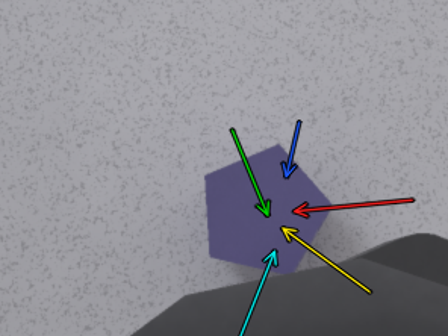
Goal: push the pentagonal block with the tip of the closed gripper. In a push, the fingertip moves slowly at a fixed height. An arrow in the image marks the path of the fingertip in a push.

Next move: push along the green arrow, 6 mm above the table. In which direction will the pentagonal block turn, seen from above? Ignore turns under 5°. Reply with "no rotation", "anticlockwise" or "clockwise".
no rotation
